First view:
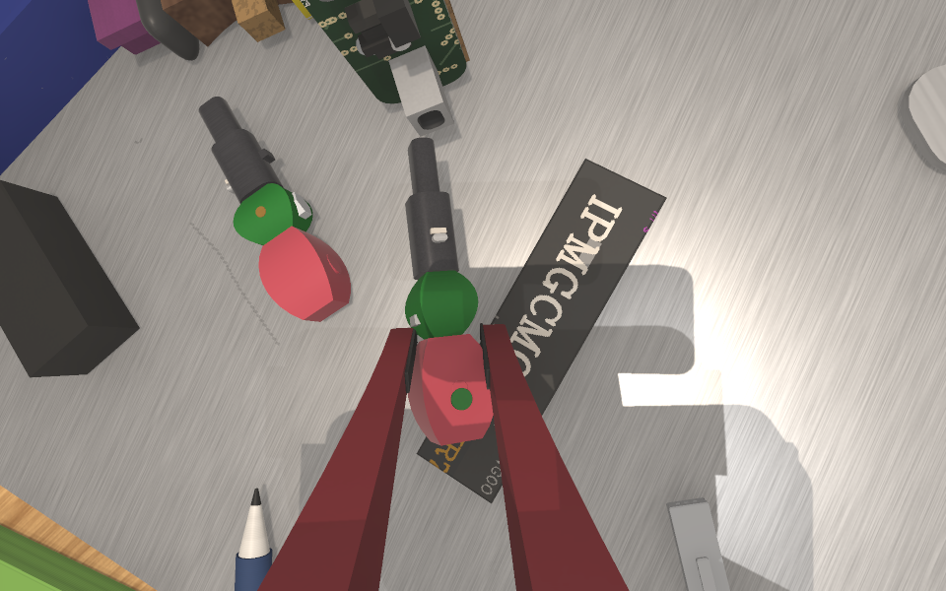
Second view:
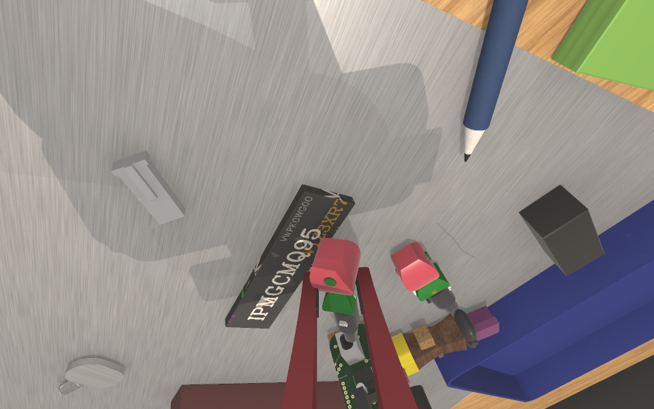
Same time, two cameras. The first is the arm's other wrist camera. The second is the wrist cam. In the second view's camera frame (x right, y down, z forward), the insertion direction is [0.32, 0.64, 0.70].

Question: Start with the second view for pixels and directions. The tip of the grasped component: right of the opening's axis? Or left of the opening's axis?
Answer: Right
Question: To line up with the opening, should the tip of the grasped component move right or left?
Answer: Left
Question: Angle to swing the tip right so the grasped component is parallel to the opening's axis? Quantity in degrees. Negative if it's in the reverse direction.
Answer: 10
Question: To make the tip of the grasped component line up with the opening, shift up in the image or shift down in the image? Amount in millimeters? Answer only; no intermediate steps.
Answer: 1.0 mm down
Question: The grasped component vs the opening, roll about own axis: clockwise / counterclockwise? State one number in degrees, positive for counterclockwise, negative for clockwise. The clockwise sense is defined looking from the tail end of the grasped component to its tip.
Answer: -29
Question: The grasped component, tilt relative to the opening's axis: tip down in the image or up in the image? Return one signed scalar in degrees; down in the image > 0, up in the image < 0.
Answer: 3
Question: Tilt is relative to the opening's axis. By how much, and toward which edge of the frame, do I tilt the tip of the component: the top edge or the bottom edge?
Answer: 3° toward the top edge
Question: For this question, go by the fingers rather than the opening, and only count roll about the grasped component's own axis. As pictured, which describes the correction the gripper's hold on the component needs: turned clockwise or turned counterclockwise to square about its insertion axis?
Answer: It needs to be turned counterclockwise.
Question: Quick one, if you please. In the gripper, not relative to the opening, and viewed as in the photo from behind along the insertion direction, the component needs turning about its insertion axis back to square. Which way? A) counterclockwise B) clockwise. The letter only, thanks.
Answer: A
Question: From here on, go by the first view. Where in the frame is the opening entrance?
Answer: [431, 120]
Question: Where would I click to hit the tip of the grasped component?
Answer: [420, 144]
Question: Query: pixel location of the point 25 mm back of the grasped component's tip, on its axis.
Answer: [432, 242]
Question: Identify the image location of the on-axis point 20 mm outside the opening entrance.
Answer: [454, 193]
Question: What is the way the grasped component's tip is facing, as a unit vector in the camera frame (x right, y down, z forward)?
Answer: [-0.13, -0.98, 0.13]
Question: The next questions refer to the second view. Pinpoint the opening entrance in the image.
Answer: [346, 341]
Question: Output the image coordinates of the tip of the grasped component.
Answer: [351, 334]
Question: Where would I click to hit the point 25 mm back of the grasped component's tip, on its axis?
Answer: [346, 310]
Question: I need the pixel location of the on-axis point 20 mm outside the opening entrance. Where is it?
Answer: [334, 325]
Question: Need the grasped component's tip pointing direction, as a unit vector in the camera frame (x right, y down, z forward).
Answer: [0.15, 0.69, 0.70]
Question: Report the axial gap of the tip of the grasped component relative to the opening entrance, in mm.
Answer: 5.0
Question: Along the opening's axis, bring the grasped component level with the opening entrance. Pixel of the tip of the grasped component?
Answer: [354, 338]
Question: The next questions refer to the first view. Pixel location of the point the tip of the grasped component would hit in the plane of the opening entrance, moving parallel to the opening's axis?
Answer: [414, 126]
